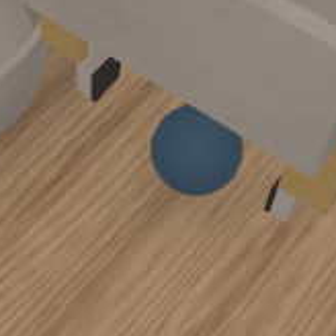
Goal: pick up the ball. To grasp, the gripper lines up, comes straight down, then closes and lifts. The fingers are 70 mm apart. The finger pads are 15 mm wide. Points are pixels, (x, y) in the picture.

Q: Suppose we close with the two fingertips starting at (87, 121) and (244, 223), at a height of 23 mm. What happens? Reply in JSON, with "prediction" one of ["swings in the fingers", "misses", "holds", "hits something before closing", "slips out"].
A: {"prediction": "slips out"}
